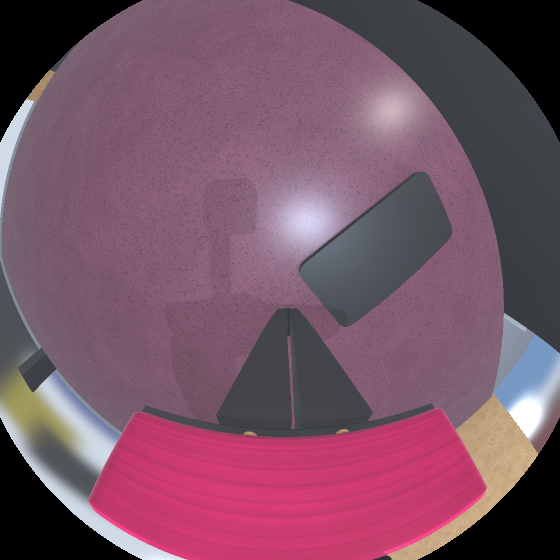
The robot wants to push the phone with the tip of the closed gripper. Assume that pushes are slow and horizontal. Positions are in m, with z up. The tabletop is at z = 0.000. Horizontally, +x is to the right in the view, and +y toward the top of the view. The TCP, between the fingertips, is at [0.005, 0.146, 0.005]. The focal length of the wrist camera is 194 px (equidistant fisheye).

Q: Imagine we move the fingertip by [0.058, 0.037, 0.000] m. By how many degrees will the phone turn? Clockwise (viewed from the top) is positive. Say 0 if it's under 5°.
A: 0

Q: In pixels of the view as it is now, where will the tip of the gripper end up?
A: [355, 274]
